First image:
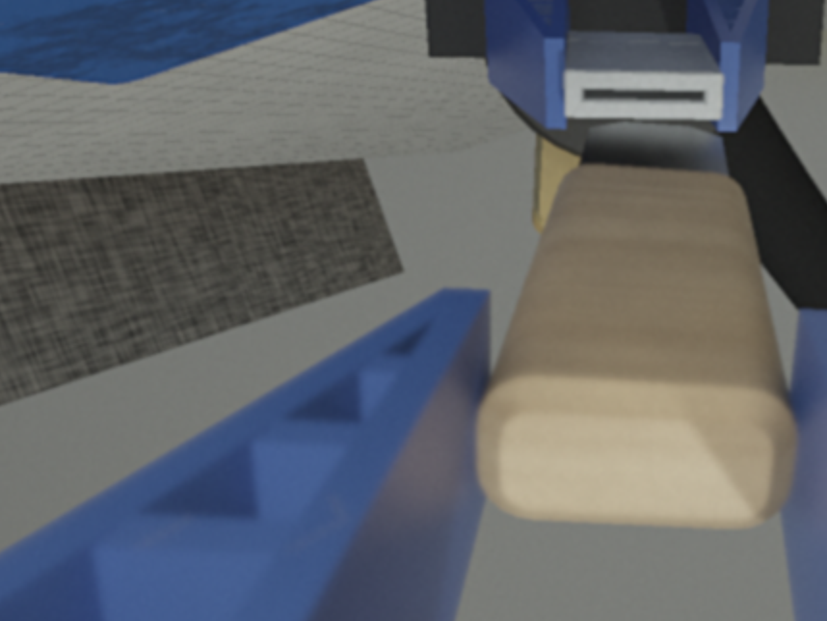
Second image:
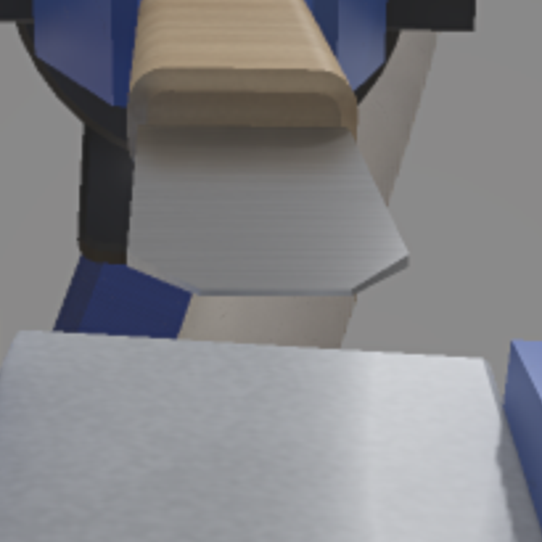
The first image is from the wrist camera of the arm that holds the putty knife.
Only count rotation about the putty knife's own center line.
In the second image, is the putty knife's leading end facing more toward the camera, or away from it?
Toward
